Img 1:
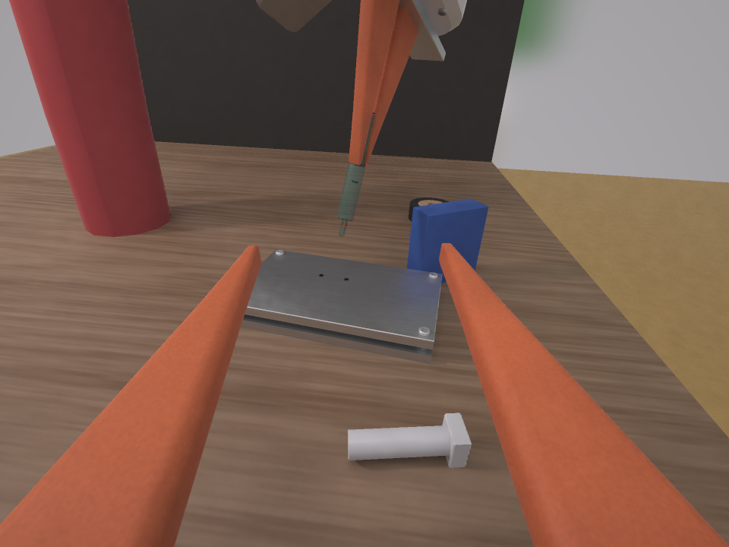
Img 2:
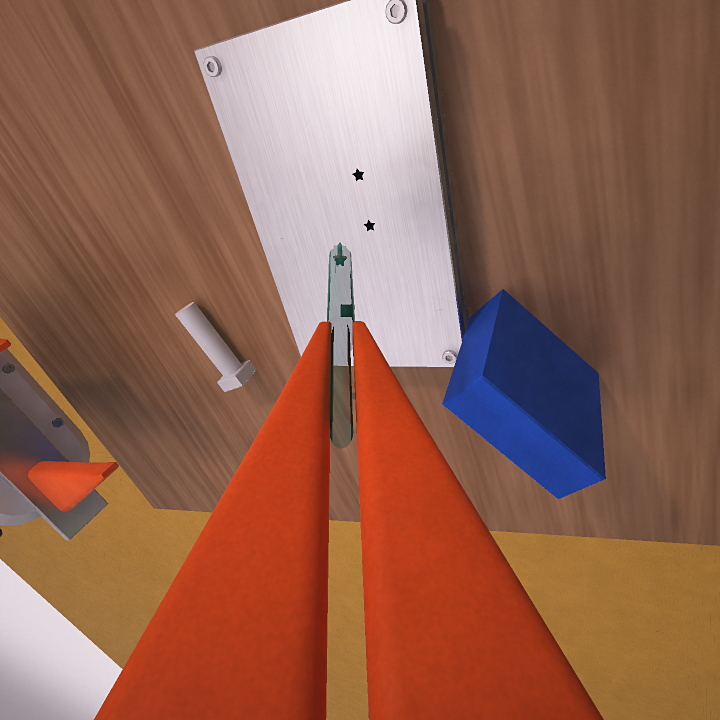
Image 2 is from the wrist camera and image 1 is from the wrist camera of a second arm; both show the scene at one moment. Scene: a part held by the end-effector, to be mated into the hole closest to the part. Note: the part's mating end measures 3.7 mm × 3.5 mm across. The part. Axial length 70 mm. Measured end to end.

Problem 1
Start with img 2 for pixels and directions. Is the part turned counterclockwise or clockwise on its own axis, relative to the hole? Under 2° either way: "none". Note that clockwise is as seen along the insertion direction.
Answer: clockwise

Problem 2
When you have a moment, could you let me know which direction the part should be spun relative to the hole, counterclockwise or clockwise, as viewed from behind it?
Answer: Counterclockwise

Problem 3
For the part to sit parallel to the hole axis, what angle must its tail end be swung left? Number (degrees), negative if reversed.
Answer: 22

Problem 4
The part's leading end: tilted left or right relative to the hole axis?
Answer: left

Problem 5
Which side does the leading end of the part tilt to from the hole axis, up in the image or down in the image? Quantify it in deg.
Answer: 2° up

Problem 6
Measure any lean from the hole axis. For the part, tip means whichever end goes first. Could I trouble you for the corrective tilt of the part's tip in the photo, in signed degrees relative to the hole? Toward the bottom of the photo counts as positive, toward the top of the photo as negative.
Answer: +2°

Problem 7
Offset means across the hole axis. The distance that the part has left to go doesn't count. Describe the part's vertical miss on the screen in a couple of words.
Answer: Too far up

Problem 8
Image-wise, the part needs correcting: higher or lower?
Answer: Lower

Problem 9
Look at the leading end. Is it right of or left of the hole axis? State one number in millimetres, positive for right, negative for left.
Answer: 0.6
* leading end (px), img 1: (341, 235)
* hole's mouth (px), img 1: (346, 279)
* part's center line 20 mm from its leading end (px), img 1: (348, 201)
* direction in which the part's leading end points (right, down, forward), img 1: [-0.23, 0.95, 0.18]
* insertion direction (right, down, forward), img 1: [-0.04, 0.87, 0.49]
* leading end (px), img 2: (339, 247)
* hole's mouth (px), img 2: (369, 225)
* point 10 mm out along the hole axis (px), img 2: (359, 237)
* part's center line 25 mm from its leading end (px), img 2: (340, 294)
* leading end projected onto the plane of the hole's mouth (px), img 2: (371, 213)
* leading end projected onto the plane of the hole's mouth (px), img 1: (341, 277)
